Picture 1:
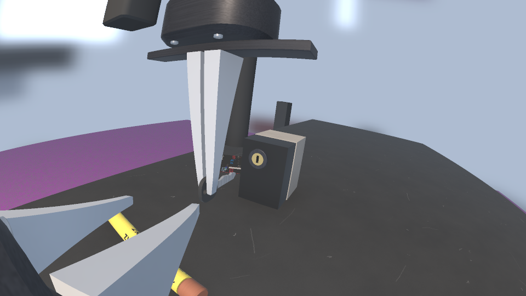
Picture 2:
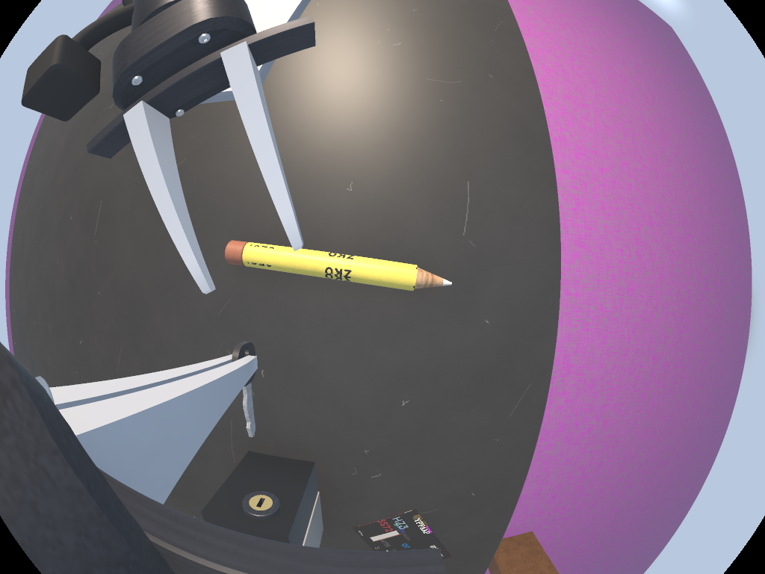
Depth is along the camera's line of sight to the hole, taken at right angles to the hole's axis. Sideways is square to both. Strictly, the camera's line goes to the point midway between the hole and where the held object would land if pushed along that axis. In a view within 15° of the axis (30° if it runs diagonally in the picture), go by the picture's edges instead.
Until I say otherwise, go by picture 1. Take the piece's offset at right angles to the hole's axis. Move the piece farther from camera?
No
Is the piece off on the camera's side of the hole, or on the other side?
the other side
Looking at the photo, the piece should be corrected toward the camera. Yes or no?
Yes
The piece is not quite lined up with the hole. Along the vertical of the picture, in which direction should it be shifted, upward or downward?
Upward
